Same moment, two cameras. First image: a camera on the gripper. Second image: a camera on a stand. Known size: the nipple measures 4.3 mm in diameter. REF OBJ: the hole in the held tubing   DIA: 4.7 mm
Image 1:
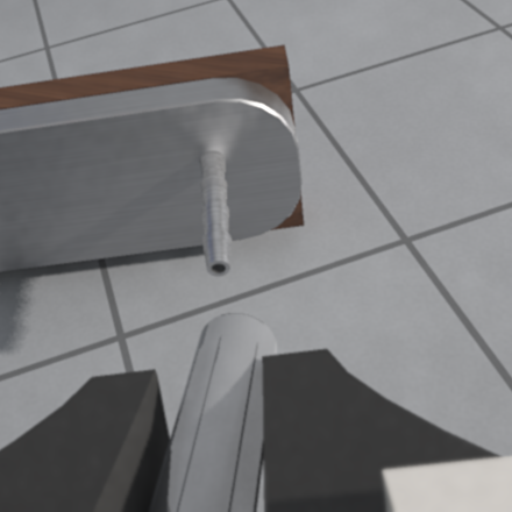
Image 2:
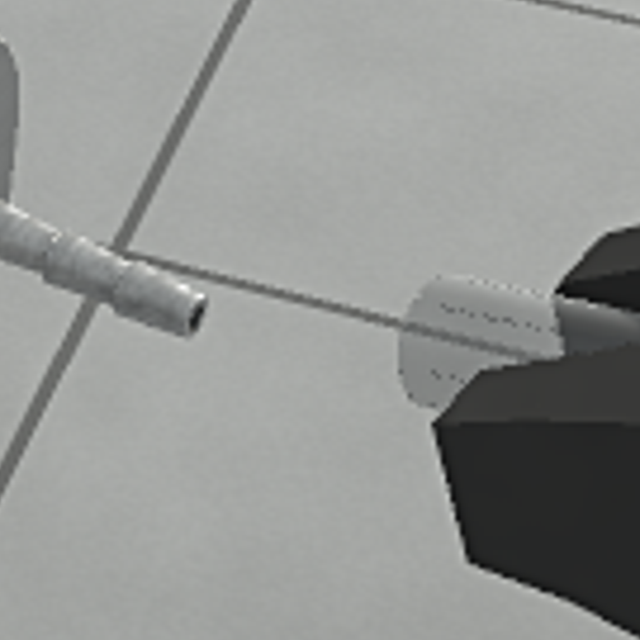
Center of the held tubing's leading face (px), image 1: (238, 344)
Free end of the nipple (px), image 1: (218, 268)
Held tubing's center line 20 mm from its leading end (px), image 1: (212, 470)
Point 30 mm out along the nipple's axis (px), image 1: (229, 469)
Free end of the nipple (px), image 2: (196, 318)
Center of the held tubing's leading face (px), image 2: (435, 340)
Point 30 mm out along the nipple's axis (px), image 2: (576, 488)
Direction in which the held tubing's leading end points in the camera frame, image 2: [-0.67, -0.23, 0.70]
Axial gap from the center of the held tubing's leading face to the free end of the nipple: 17.0 mm
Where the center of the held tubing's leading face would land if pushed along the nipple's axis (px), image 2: (222, 247)
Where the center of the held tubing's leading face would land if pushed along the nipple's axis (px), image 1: (230, 242)
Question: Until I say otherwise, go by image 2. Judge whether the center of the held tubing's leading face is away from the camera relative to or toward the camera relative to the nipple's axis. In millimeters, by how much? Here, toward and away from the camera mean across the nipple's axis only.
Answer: Toward, 1.3 mm
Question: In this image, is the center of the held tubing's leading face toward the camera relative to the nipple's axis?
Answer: Yes
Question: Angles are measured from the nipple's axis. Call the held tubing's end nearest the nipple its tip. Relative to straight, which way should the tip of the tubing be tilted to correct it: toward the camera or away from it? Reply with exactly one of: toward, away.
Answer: toward
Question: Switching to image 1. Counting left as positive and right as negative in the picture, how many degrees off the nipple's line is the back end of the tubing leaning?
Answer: 10°
